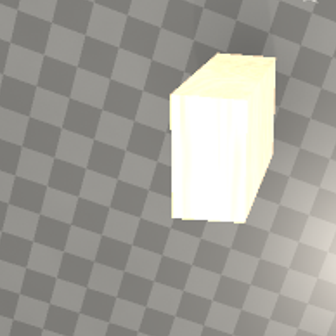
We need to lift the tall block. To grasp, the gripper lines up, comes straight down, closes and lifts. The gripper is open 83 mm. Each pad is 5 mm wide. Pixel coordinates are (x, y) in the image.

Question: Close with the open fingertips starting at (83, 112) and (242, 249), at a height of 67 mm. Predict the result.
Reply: It slips out of the fingers as they lift.
